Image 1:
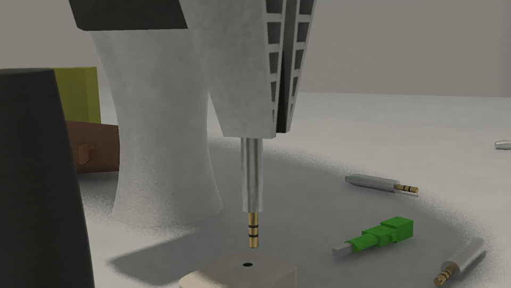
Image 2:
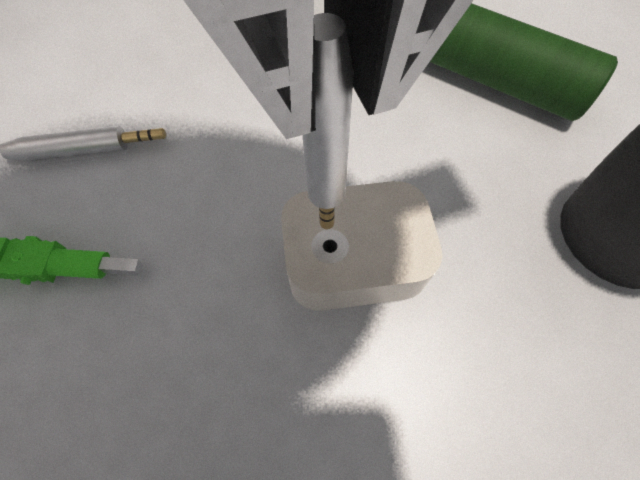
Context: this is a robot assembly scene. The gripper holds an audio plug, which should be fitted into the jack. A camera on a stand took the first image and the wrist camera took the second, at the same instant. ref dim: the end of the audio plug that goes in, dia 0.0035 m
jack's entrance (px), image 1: (247, 264)
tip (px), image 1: (253, 247)
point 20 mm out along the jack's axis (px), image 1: (245, 212)
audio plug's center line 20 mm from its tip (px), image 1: (252, 193)
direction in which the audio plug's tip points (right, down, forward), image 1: [0.02, 0.99, 0.17]
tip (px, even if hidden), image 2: (327, 223)
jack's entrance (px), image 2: (330, 246)
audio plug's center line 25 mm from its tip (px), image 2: (326, 159)
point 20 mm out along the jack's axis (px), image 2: (332, 206)
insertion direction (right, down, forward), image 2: [0.00, 0.43, 0.90]
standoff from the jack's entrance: 7.2 mm
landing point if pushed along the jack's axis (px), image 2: (326, 236)
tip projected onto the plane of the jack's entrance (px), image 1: (254, 265)
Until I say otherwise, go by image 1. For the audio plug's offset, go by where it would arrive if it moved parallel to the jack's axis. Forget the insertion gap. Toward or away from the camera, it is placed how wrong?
Too much toward the camera
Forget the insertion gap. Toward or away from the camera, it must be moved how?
Away from the camera
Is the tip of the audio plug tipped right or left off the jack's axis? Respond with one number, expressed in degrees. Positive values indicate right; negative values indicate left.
-0.8
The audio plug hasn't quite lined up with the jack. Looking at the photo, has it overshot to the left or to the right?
It has overshot to the right.
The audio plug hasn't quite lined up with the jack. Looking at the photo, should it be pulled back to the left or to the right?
It should be pulled back to the left.
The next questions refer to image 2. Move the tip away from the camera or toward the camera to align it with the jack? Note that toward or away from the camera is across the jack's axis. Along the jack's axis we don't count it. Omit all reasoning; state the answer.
toward
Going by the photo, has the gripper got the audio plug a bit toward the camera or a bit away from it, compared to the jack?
A bit away from the camera, 2.6 mm.
